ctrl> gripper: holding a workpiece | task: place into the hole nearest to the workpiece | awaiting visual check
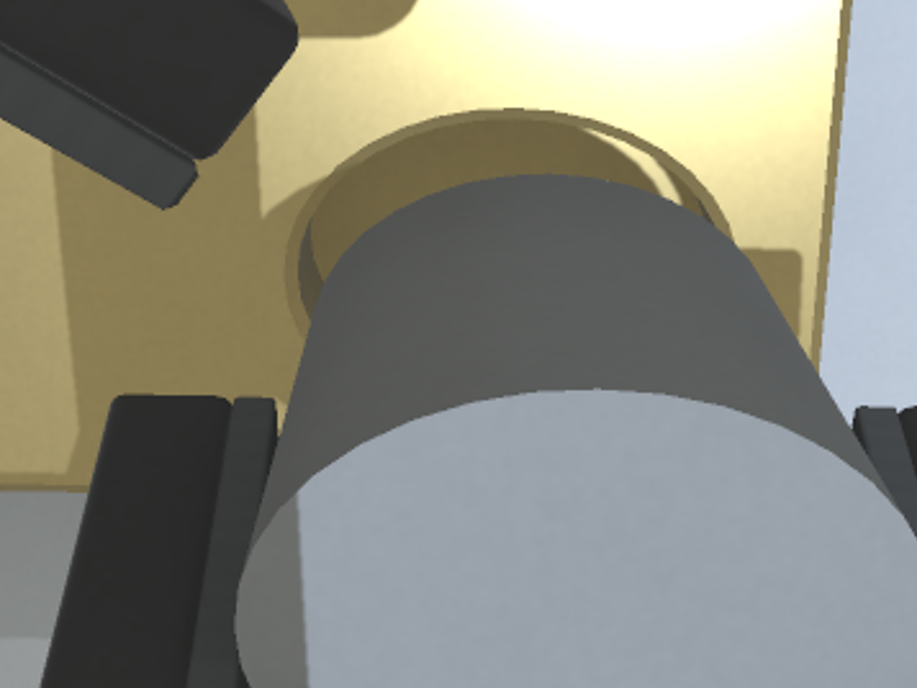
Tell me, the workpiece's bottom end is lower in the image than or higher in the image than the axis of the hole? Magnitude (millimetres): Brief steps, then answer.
Leading end at (544, 340), hole at (512, 279)
Gap along the axis ≈ 17.6 mm
Pushed straight in, it lands at (534, 275)
Its miss has a component of 3.3 px toward the top of the picture
Scale that way ≈ 12.25 px/mm
Offset = 3.3 / 12.25 = 0.3 mm
Final answer: 0.3 mm higher
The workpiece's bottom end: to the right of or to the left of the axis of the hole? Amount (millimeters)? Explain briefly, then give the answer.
Leading end at (544, 340), hole at (512, 279)
Gap along the axis ≈ 17.6 mm
Pushed straight in, it lands at (534, 275)
Its miss has a component of 22.6 px to the right
Scale that way ≈ 12.59 px/mm
Offset = 22.6 / 12.59 = 1.8 mm
Final answer: 1.8 mm right
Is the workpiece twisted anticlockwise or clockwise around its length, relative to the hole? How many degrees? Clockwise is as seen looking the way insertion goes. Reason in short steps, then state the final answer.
Across its leading end, its midline runs from (314, 336) to (772, 343)
Matched to the hole, that would run from (314, 336) to (772, 343)
So it's rolled about 0°
Final answer: 0 degrees
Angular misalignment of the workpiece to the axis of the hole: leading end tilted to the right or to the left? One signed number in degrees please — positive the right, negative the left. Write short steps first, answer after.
Leading end at (544, 340)
30 mm back along its center line: (567, 497)
If it were straight, that would be at (567, 497)
The difference has a component of 0.0 px to the left
At about 18.17 px/mm, that's 0.0 / 18.17 = 0.0 mm
Its rear end leans asin(0.0 / 30) = 0° that way
Final answer: 0
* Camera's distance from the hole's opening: 14.5 cm
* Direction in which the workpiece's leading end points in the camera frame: [-0.02, -0.36, 0.93]
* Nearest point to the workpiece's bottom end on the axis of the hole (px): (518, 343)
